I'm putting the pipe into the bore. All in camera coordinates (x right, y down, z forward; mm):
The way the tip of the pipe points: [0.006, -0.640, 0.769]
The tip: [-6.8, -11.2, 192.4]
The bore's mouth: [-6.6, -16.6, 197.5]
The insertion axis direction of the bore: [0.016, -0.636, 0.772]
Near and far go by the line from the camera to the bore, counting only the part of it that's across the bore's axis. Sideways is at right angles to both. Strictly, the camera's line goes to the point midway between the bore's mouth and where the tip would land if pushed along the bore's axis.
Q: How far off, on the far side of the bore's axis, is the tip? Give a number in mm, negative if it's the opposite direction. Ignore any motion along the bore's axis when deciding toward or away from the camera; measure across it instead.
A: 1.0
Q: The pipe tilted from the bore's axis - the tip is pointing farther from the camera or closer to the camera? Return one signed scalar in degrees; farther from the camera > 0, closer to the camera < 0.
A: 0
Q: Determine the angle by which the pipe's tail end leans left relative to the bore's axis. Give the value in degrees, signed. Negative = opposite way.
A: -1
